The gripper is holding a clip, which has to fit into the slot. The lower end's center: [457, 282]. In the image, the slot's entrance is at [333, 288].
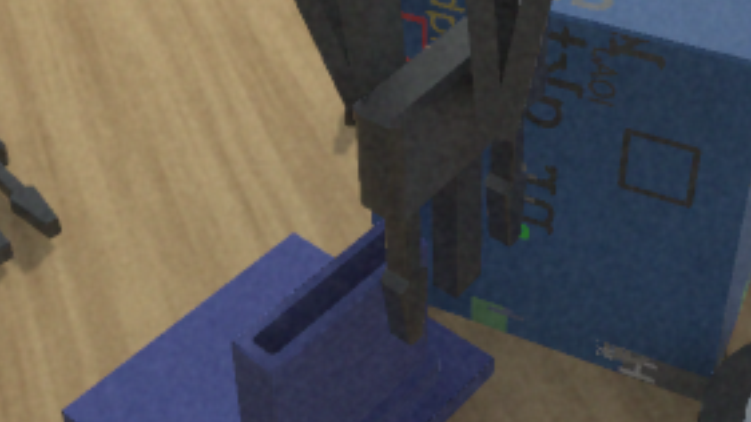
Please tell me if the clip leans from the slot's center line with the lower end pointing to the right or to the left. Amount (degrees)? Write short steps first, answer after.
Lower end at [457, 282]
30 mm back along its center line: [456, 123]
If it were straight, that would be at [461, 119]
The difference has a component of 4.8 px to the left
At about 7.7 px/mm, that's 4.8 / 7.7 = 0.6 mm
Its back end leans asin(0.6 / 30) = 1° that way, so its lower end points to the right
Answer: 1° right

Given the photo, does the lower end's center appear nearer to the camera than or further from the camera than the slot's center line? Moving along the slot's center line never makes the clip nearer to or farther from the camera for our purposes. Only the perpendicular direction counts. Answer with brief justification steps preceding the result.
Lower end at [457, 282], slot at [333, 288]
Gap along the axis ≈ 3.4 mm
Pushed straight in, it lands at [456, 298]
Its miss has a component of 11.2 px nearer to the camera
Scale that way ≈ 5.04 px/mm
Offset = 11.2 / 5.04 = 2.2 mm
Answer: Nearer

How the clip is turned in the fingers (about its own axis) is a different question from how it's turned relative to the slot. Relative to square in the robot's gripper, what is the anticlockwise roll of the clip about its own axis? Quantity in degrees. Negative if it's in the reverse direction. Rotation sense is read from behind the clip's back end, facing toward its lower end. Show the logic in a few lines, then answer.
Across its lower end, its midline runs from [445, 275] to [469, 289]
Square in the fingers, that would run from [442, 279] to [471, 285]
So it's rolled about 23° clockwise
Answer: -23
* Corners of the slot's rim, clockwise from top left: [249, 340], [387, 227], [410, 241], [273, 356]
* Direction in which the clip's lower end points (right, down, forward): [0.05, 0.80, 0.60]
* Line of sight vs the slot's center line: 44°
